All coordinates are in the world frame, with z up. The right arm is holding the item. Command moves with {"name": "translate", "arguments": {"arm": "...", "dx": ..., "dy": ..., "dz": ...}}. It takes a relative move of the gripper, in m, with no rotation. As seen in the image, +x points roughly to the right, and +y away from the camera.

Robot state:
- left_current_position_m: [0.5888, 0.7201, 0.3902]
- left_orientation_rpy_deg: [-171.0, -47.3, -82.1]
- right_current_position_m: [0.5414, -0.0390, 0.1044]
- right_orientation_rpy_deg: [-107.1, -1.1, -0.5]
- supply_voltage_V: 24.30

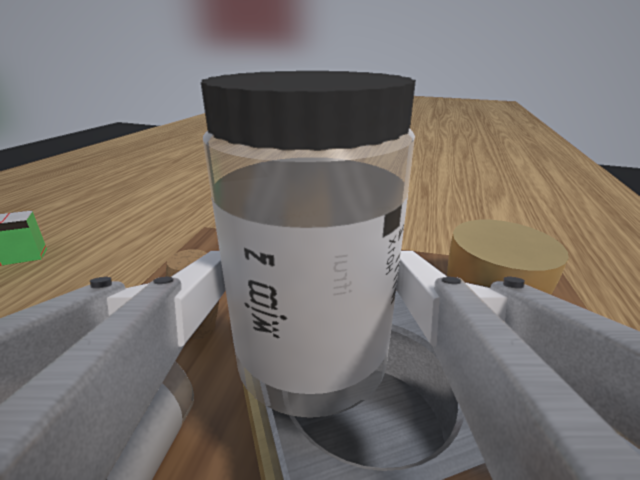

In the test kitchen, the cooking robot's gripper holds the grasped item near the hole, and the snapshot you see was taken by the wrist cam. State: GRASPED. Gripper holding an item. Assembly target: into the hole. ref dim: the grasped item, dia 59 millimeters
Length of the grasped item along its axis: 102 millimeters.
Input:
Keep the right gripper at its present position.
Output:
{"name": "translate", "arguments": {"arm": "right", "dx": 0.0000, "dy": 0.0000, "dz": 0.0000}}

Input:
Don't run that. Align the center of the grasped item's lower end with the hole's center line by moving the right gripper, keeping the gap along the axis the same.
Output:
{"name": "translate", "arguments": {"arm": "right", "dx": 0.0226, "dy": -0.0095, "dz": 0.0000}}
